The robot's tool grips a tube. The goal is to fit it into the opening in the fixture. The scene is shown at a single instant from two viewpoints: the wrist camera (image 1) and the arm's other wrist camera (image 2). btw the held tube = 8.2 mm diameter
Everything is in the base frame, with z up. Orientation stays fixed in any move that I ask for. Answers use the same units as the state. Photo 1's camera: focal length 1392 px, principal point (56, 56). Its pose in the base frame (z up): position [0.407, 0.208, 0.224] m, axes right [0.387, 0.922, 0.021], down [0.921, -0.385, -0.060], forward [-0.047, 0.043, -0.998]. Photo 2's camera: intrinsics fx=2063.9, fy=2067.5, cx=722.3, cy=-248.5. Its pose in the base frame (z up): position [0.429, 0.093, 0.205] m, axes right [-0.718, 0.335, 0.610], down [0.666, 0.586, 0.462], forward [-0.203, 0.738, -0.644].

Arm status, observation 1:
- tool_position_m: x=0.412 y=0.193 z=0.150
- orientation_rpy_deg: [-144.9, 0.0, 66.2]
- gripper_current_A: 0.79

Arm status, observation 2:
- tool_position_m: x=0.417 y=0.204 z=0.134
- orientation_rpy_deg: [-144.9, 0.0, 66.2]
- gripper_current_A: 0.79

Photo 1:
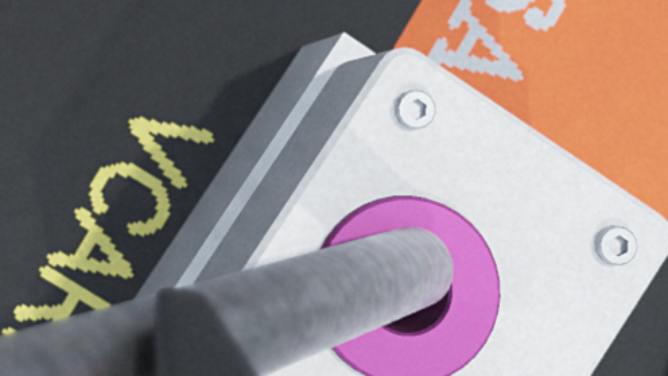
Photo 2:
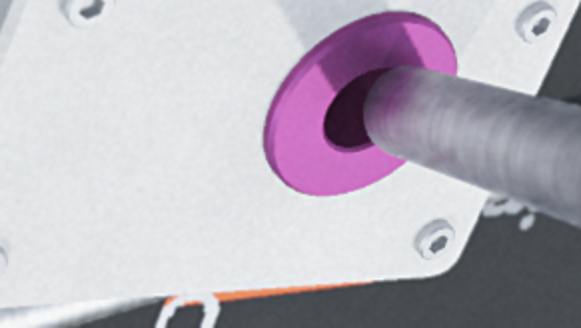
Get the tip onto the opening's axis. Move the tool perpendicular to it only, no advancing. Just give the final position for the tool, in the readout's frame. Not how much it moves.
x=0.420 y=0.203 z=0.134
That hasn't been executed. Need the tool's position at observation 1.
x=0.412 y=0.193 z=0.150
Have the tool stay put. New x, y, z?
x=0.417 y=0.204 z=0.134
